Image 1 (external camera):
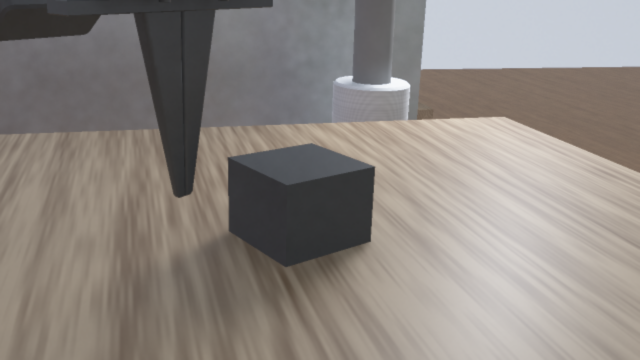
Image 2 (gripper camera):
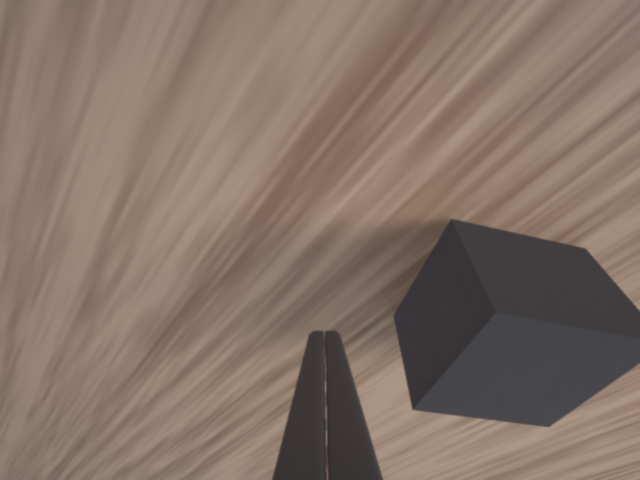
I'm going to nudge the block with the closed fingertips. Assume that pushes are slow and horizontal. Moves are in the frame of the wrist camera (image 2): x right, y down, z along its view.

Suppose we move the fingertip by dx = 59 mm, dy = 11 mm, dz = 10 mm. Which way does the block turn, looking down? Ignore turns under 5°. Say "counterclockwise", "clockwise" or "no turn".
no turn
